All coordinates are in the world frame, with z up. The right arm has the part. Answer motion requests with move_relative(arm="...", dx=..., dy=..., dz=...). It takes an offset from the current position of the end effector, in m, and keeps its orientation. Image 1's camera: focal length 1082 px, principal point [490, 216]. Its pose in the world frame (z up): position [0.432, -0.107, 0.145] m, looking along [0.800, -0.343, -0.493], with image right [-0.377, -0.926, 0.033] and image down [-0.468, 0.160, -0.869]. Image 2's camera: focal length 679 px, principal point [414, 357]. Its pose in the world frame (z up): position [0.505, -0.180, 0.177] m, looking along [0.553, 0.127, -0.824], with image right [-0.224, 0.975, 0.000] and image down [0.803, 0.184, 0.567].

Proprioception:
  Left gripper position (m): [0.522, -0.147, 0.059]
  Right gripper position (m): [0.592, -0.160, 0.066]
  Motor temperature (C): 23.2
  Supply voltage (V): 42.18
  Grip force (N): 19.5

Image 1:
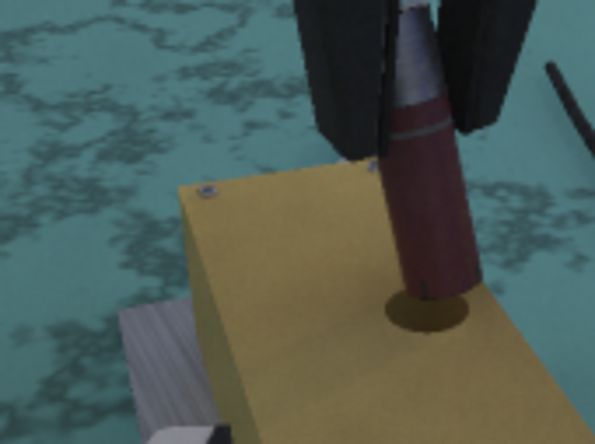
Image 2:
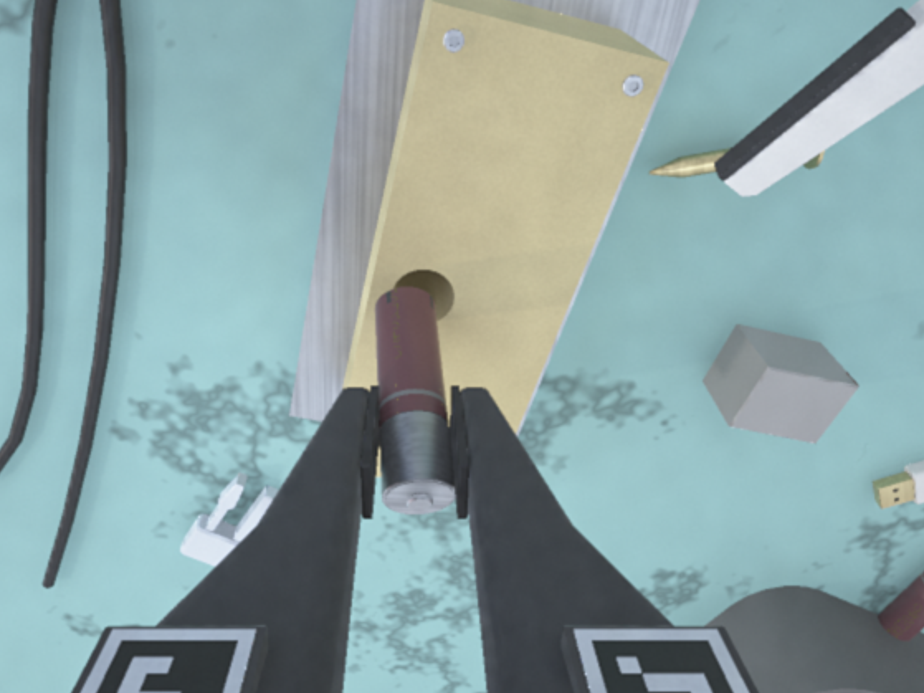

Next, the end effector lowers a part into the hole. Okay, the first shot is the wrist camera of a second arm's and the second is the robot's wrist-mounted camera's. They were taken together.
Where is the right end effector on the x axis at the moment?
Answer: 0.592 m
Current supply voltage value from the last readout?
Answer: 42.18 V
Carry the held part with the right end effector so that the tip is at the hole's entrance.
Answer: move_relative(arm="right", dx=-0.002, dy=0.004, dz=-0.003)
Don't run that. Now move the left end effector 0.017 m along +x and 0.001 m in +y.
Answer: move_relative(arm="left", dx=0.017, dy=0.001, dz=0.000)
